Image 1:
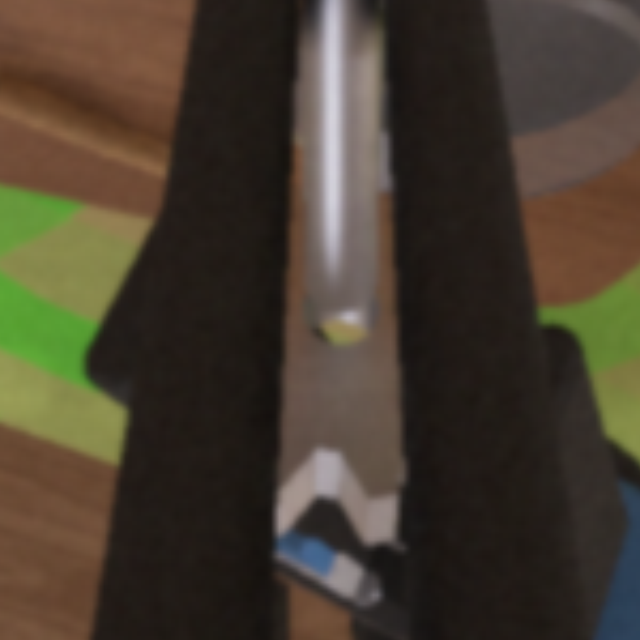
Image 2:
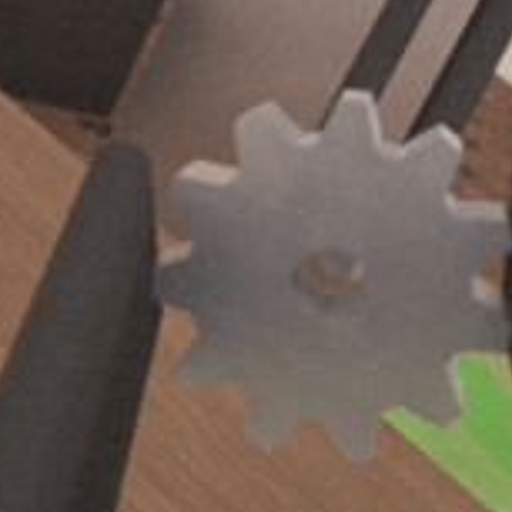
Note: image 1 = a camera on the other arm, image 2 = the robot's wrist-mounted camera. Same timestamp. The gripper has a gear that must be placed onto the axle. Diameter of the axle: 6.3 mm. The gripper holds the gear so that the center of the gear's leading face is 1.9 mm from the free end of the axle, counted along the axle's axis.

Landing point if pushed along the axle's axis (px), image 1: [340, 293]

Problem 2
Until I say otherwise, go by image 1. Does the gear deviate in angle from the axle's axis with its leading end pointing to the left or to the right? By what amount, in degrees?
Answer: Right, 1°
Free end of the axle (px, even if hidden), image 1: [341, 293]
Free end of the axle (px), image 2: [337, 259]
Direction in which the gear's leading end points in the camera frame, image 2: [0.08, -0.15, 0.99]
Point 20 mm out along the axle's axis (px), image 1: [341, 428]

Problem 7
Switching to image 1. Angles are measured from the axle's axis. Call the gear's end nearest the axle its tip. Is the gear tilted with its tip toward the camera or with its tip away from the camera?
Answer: It's tilted 6° with its tip toward the camera.

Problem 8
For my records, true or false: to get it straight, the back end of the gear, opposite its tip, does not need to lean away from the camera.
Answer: True
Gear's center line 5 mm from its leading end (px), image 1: [340, 337]
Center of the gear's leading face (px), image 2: [337, 262]

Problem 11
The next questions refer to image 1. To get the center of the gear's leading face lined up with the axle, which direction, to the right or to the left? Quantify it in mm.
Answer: 0.0 mm
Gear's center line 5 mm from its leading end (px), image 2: [332, 276]
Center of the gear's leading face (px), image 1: [340, 307]
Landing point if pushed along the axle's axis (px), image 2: [337, 258]

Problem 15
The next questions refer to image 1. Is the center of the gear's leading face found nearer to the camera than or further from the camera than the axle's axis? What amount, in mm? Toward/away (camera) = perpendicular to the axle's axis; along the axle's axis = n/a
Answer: 0.0 mm

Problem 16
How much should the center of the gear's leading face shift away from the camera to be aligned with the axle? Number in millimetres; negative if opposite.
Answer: 0.0
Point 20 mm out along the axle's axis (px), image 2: [331, 303]
